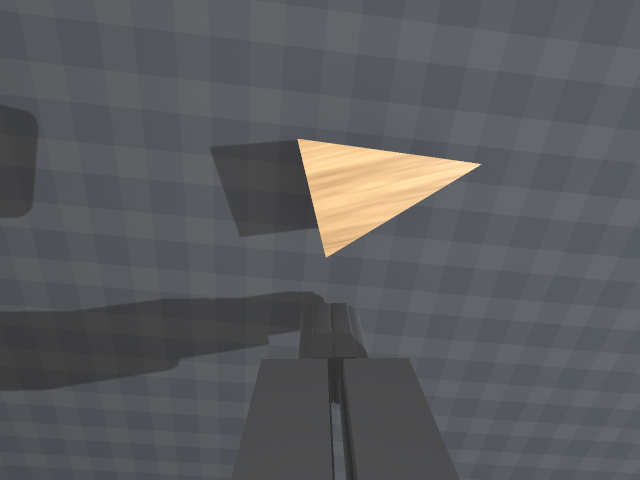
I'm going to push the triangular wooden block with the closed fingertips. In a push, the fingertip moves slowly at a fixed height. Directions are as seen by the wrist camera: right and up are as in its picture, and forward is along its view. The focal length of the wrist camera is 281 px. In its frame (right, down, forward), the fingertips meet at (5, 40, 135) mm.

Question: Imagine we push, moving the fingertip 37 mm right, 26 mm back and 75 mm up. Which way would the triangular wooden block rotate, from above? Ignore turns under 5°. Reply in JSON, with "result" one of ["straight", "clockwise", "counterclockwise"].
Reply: {"result": "counterclockwise"}

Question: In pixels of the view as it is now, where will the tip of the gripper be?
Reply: (427, 148)

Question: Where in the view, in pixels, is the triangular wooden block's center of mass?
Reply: (359, 182)

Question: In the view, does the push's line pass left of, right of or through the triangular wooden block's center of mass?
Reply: Right of it

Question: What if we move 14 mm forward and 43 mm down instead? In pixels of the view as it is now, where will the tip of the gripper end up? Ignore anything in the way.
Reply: (329, 397)

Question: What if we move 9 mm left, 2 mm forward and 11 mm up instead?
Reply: (312, 300)
